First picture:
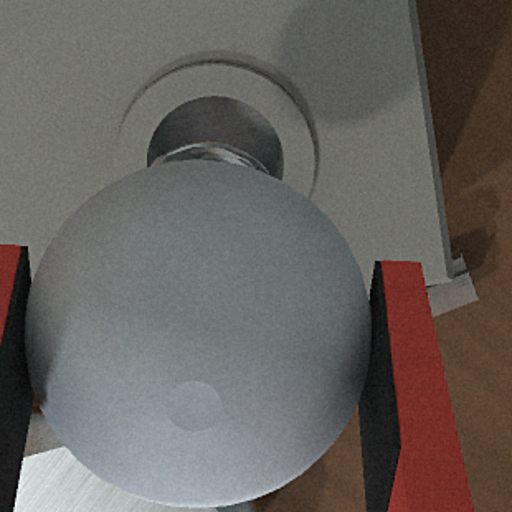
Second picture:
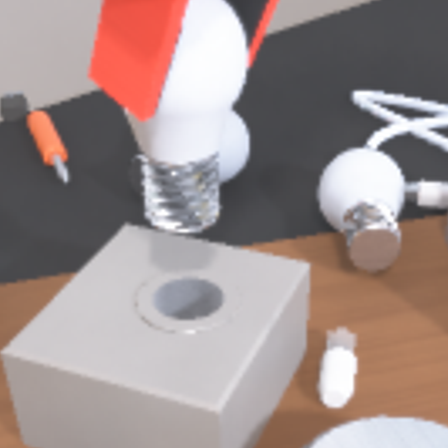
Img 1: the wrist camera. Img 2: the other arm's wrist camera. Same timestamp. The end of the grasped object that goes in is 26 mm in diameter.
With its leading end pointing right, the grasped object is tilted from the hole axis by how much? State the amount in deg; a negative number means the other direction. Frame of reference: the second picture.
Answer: 0

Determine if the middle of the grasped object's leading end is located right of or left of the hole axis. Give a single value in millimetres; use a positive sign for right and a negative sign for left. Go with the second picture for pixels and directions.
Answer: 0
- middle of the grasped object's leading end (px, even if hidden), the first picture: (208, 213)
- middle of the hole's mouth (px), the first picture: (215, 164)
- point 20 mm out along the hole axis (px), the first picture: (212, 190)
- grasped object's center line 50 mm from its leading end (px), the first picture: (200, 321)
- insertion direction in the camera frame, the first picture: [-0.01, -0.33, 0.94]
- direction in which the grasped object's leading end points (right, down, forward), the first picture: [-0.02, -0.33, 0.94]
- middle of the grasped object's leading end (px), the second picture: (182, 215)
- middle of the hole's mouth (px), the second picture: (188, 298)
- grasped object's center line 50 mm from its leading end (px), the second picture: (176, 71)
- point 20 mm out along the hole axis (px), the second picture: (185, 252)
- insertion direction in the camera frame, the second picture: [0.01, 0.75, 0.66]
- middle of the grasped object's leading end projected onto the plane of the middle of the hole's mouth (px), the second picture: (187, 298)
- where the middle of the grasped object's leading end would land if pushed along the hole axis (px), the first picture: (213, 163)
